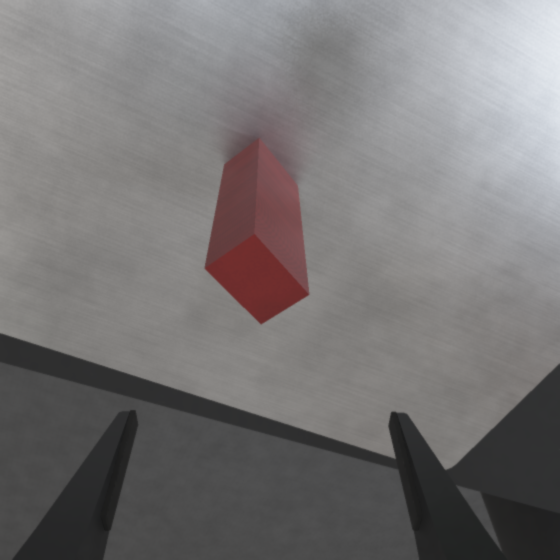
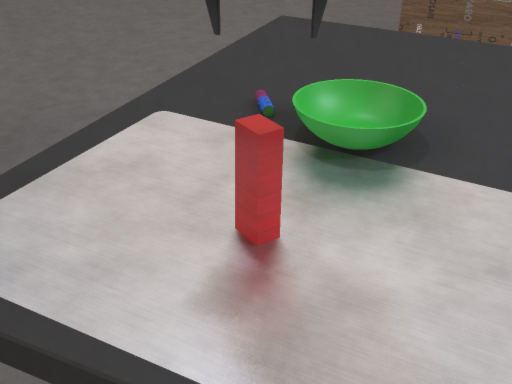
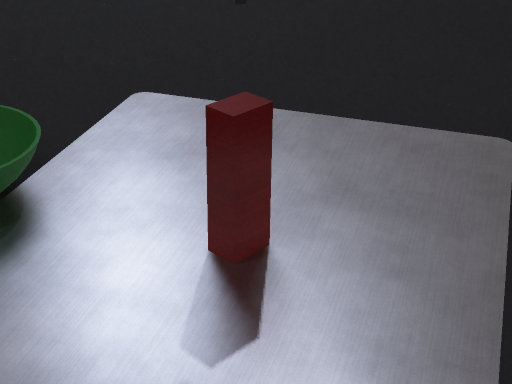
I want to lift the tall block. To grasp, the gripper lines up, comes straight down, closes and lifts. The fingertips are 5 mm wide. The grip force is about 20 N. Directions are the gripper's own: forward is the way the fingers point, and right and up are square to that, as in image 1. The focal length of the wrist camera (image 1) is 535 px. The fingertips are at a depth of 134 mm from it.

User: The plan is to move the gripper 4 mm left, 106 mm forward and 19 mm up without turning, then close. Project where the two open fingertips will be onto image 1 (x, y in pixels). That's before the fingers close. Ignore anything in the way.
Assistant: [176, 177] and [336, 179]

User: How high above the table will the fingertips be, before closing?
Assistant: 55 mm

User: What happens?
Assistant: It slips out as the fingers close.

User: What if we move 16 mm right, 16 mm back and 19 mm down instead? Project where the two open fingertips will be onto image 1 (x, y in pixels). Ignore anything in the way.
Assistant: [200, 523] and [456, 523]

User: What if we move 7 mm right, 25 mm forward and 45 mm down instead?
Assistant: [189, 452] and [376, 453]
